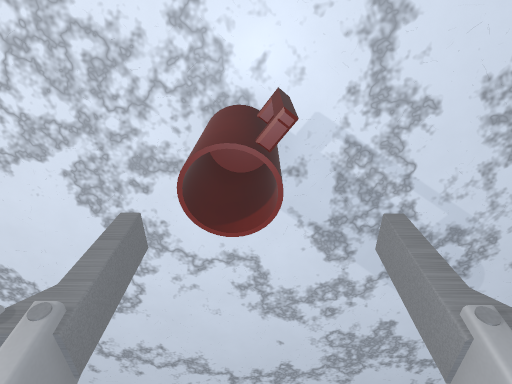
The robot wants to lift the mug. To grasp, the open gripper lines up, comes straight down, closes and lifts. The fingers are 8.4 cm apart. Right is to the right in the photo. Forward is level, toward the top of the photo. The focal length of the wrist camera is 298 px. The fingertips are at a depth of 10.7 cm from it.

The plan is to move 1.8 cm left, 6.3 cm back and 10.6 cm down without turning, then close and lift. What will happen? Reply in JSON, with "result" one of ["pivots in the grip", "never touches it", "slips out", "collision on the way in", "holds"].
{"result": "slips out"}

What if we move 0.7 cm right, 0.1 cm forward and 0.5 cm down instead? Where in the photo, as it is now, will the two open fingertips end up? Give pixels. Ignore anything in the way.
(167, 220) and (393, 221)

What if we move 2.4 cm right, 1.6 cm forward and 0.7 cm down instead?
(211, 182) and (451, 183)

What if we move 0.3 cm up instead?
(141, 236) and (382, 237)

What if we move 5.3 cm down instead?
(179, 171) and (343, 171)
